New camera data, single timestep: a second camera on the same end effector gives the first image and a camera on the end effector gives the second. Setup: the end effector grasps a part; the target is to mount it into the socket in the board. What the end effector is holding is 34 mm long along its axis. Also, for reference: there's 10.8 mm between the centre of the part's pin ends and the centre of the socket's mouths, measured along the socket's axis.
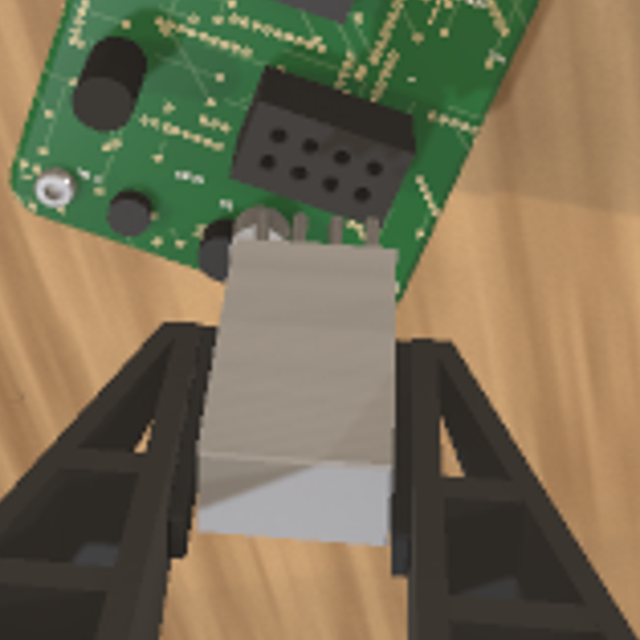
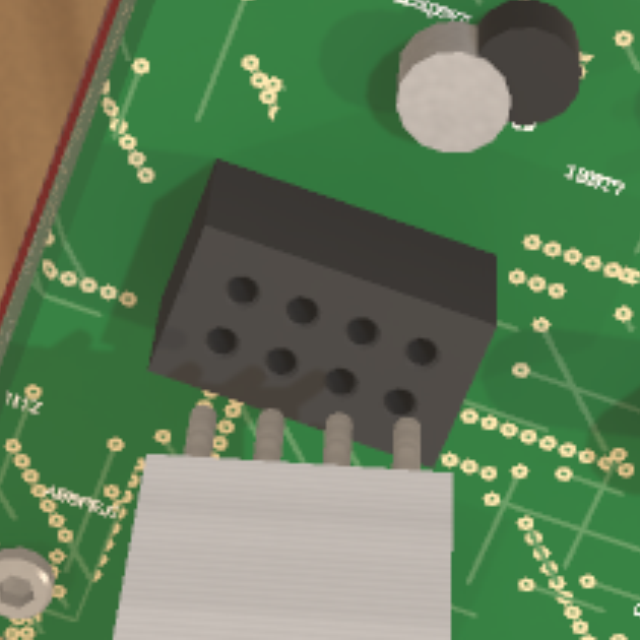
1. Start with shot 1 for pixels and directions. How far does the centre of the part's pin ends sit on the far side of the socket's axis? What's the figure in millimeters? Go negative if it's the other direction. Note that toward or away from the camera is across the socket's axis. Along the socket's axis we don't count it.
0.7
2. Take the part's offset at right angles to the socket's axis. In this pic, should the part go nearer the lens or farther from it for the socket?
Nearer
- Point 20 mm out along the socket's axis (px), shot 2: [300, 574]
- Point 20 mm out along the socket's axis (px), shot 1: [309, 288]
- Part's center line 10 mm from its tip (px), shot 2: [293, 571]
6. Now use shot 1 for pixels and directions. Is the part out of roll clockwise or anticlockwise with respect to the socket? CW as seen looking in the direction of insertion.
Anticlockwise
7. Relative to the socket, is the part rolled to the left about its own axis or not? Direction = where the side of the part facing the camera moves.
Yes
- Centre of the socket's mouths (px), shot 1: [320, 166]
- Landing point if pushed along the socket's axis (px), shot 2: [315, 336]
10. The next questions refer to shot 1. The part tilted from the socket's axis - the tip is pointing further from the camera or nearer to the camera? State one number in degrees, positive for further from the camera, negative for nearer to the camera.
0
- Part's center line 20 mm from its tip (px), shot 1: [305, 376]
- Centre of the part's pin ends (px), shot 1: [318, 235]
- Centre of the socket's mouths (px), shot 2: [320, 348]
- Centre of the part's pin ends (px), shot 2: [304, 451]
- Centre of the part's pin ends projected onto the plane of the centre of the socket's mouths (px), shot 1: [323, 172]
